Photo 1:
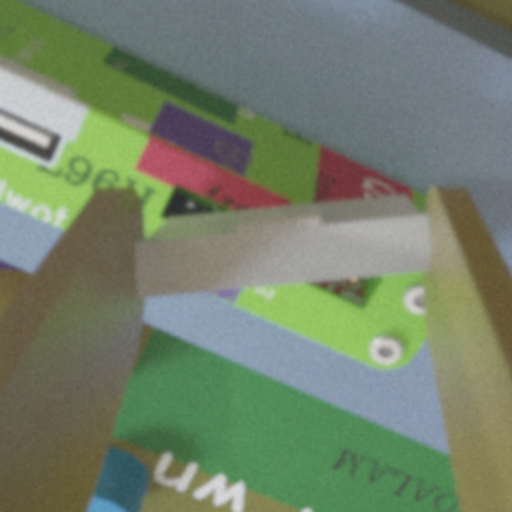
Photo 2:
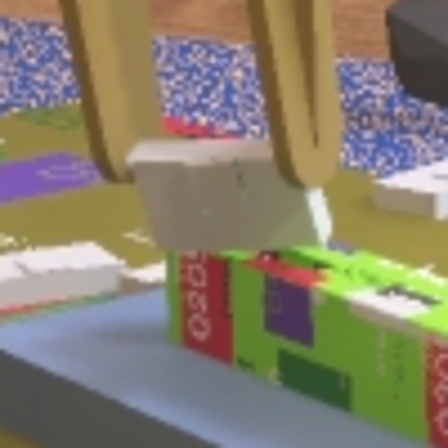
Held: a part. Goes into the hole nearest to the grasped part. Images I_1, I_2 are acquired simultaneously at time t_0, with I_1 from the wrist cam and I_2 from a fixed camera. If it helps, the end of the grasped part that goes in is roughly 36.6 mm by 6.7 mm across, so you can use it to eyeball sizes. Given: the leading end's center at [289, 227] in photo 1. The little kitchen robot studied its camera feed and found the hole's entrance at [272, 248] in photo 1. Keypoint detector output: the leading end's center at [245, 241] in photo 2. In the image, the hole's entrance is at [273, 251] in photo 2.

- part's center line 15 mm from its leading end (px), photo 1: [285, 245]
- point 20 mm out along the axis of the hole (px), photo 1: [257, 327]
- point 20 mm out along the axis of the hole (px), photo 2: [270, 156]
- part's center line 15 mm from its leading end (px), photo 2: [226, 181]
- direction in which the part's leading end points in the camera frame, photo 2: [0.24, 0.85, 0.47]
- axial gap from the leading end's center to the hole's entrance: 3 mm
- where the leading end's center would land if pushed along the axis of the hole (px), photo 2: [245, 257]
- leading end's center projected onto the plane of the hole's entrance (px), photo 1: [291, 216]
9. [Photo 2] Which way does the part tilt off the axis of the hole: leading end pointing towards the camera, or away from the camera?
away
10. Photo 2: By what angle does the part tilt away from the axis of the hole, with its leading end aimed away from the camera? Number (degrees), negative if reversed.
+19
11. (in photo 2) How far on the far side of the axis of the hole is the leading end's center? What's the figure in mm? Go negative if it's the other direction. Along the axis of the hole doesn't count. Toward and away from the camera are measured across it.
-4
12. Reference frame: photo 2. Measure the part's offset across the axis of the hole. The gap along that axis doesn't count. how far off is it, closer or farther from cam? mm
closer, 4 mm
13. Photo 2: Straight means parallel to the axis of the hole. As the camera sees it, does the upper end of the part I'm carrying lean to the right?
No
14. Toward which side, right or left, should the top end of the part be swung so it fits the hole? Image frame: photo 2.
right
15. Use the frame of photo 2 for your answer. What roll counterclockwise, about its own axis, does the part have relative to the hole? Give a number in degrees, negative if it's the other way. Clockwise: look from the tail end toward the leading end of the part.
+33
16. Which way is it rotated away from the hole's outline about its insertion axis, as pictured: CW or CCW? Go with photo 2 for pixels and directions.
CCW
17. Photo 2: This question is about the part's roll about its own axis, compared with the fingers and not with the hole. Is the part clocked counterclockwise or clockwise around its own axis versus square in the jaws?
counterclockwise
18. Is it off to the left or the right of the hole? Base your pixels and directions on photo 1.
right
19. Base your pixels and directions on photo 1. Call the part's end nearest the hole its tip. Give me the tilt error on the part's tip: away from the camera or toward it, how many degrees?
Away from the camera, 23°
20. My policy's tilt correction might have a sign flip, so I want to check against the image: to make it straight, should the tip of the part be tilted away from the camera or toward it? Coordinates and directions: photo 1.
The tip should be tilted toward the camera.
